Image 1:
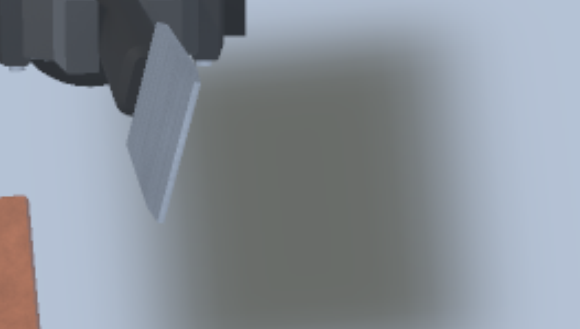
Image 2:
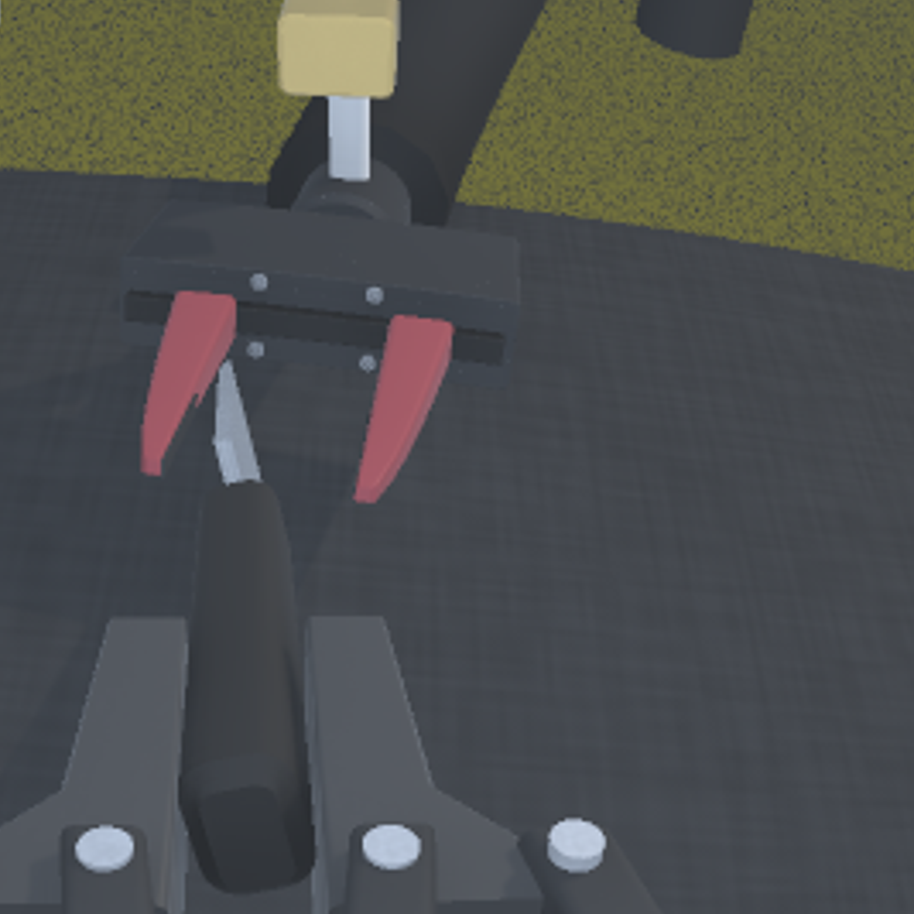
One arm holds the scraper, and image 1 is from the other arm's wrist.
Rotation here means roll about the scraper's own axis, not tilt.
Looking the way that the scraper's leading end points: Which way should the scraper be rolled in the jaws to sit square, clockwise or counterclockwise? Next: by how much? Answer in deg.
13° clockwise
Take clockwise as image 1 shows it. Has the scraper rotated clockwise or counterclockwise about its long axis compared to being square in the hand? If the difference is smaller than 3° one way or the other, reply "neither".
Clockwise
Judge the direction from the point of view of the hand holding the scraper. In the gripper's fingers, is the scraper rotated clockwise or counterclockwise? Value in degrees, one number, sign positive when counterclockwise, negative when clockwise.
13
